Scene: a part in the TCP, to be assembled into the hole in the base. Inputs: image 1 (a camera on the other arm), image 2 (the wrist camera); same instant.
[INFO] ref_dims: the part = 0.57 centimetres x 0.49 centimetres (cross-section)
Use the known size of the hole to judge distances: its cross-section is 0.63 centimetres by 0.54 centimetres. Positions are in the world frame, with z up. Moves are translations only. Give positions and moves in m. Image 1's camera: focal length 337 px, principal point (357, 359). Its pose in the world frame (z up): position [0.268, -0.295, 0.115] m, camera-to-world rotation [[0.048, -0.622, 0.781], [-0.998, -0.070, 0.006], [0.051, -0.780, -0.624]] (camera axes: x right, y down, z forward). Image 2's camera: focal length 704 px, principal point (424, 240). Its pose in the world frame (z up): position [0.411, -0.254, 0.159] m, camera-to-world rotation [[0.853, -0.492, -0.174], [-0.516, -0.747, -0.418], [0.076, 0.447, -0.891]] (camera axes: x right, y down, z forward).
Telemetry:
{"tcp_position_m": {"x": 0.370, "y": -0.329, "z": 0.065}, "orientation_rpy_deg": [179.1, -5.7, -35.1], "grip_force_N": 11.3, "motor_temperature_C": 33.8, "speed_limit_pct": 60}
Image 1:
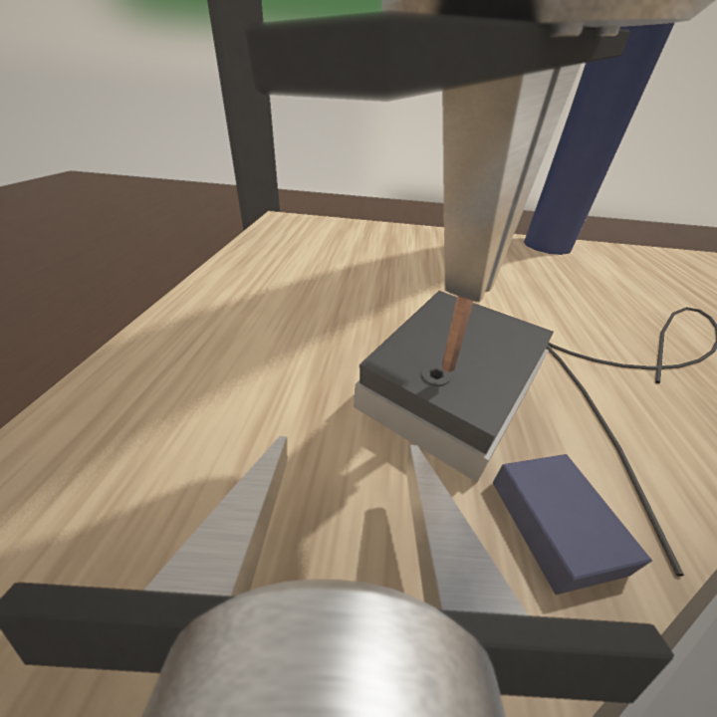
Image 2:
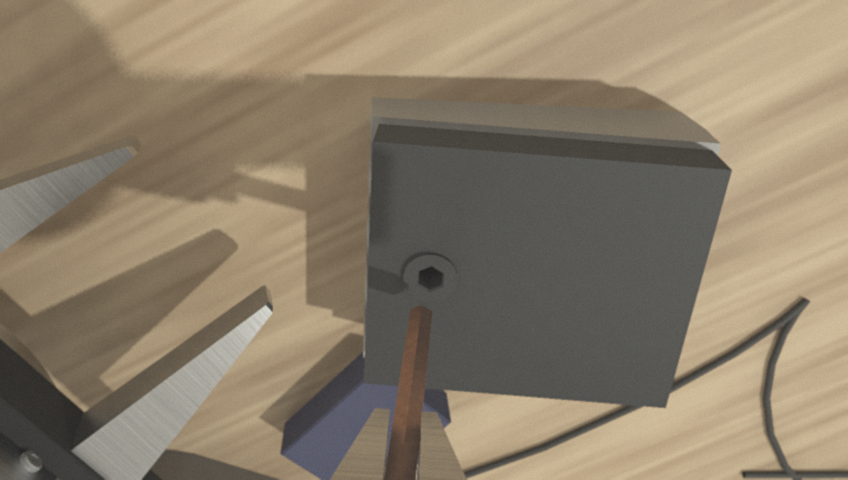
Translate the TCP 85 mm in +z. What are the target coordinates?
{"x": 0.370, "y": -0.329, "z": 0.150}

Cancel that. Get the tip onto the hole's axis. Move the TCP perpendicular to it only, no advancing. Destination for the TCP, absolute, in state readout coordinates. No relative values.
{"x": 0.374, "y": -0.326, "z": 0.065}
